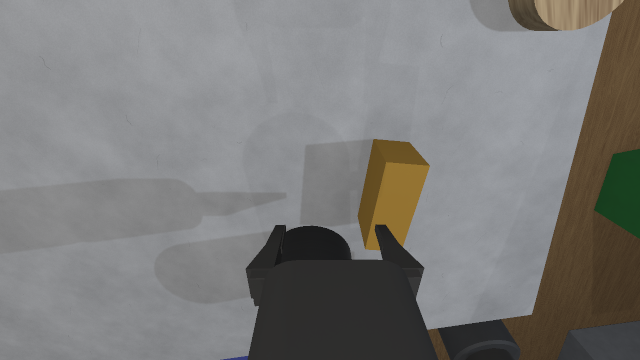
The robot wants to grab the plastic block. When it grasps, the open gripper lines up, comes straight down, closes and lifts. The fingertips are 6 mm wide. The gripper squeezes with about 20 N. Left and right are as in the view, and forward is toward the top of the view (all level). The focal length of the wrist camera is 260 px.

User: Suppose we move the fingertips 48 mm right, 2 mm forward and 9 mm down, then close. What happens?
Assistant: The fingers miss it, and close on air.

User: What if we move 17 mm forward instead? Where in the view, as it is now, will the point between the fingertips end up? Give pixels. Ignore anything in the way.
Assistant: [330, 207]

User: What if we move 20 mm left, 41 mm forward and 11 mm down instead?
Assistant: [301, 169]
